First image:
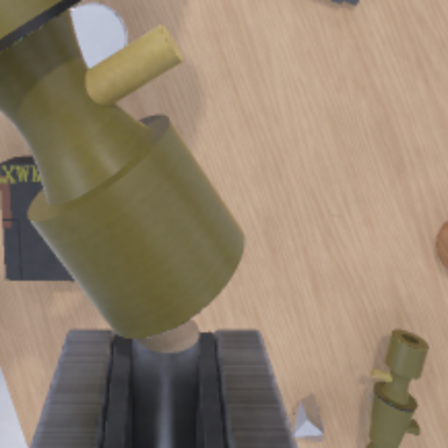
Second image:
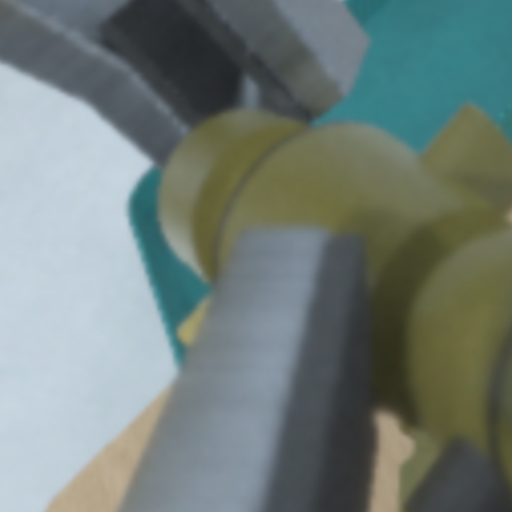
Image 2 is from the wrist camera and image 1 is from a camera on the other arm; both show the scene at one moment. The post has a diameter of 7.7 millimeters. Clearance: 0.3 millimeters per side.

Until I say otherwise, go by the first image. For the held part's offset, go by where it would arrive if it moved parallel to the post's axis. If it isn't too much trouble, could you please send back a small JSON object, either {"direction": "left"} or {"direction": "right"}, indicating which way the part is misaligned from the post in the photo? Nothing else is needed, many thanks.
{"direction": "right"}

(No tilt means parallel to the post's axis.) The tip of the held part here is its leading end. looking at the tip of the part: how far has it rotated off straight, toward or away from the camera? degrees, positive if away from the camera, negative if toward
+4°

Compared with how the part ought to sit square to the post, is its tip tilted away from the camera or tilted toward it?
Away from the camera

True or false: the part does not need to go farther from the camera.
False

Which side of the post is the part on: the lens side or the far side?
the lens side

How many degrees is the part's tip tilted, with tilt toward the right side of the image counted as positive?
33°
